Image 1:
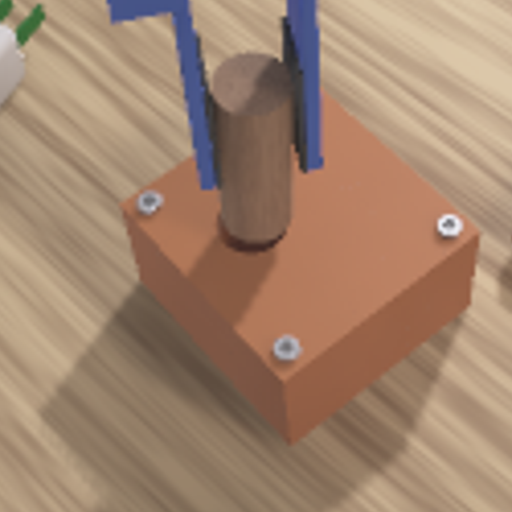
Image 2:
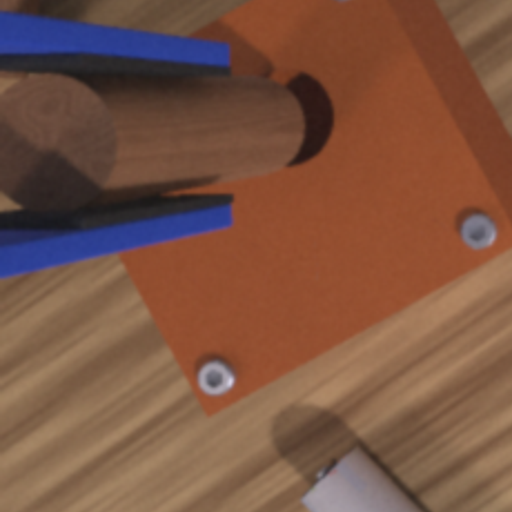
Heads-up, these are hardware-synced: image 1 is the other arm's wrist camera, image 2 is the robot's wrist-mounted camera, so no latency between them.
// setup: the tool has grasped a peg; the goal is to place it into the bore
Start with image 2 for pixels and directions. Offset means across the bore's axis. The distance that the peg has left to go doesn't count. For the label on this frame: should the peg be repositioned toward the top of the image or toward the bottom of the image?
Top

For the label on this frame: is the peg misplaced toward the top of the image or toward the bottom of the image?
Bottom

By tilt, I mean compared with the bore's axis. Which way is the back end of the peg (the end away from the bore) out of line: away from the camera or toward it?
Away from the camera

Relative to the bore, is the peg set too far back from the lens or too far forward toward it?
Too far back from the lens, 1.8 mm.

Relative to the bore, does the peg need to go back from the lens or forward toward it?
Forward toward the lens, 1.8 mm.

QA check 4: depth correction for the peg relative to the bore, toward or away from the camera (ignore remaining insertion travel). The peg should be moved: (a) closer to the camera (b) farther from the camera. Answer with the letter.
a

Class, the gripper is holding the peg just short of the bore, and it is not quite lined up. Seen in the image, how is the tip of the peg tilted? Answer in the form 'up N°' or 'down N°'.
up 2°

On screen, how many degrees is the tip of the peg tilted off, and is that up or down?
2°, up
